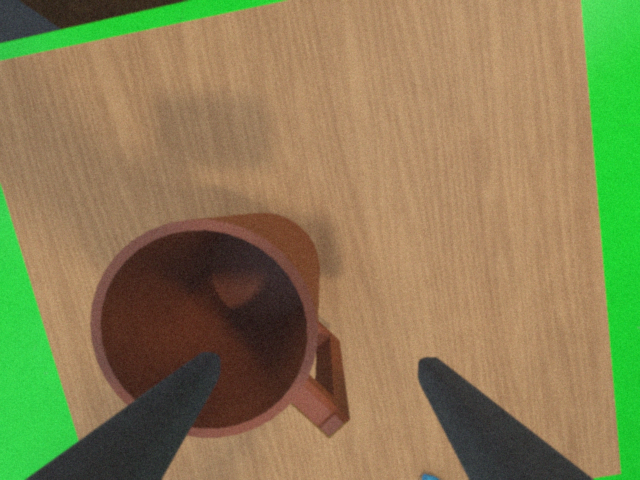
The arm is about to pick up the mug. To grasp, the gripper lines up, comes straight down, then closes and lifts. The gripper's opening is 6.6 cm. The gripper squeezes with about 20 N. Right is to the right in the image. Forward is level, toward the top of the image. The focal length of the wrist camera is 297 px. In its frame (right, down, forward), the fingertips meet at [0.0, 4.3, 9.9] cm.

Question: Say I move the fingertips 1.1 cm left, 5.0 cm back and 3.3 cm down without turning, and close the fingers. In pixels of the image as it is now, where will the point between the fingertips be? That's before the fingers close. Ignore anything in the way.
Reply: [295, 429]

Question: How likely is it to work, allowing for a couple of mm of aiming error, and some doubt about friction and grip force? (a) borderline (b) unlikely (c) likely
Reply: b
